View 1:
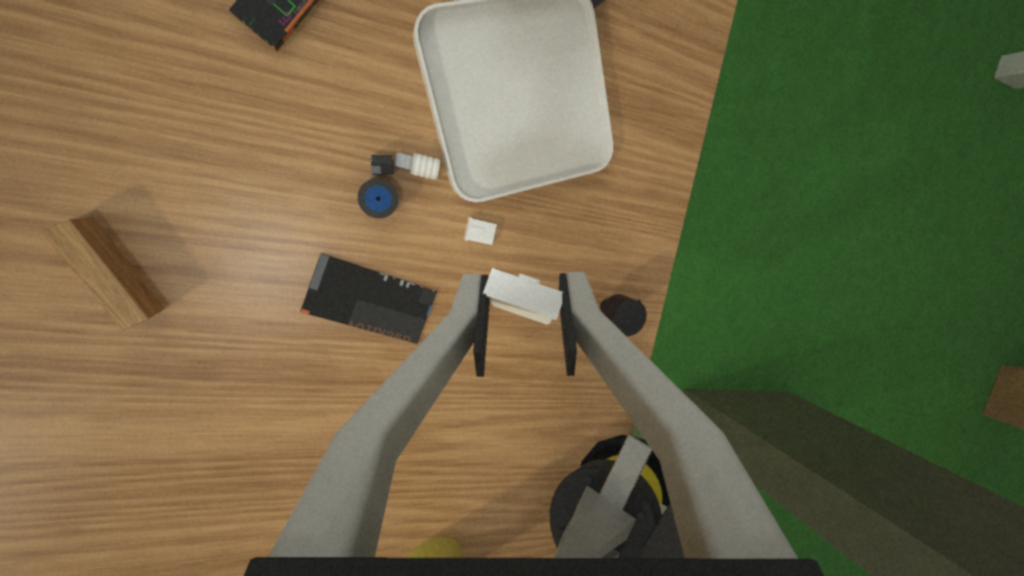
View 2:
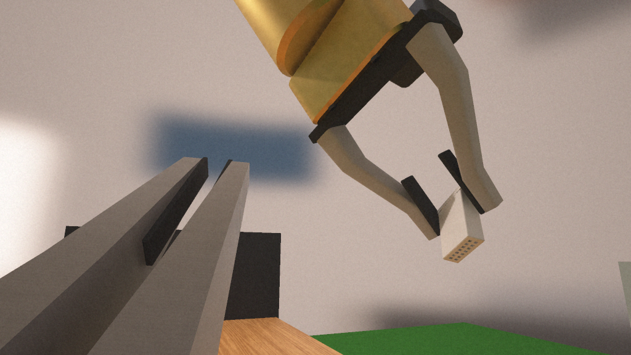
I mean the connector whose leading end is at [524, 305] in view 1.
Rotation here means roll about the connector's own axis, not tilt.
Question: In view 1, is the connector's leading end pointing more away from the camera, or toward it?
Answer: Away
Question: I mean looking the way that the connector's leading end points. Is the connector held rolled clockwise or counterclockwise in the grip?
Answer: Clockwise
